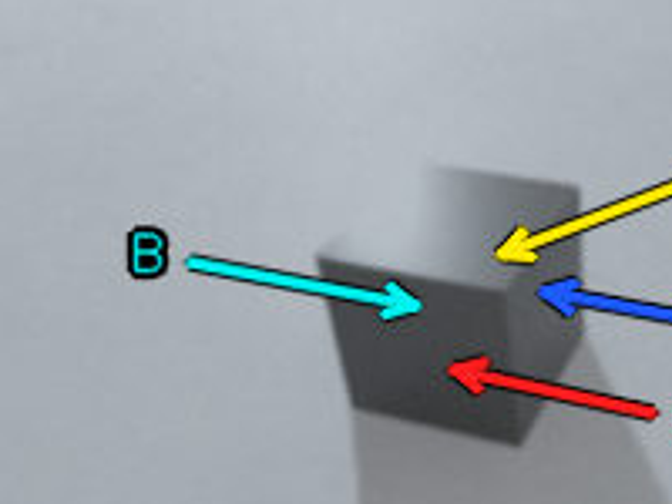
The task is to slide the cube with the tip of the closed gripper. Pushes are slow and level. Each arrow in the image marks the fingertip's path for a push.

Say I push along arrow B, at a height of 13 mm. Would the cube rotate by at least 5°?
No.
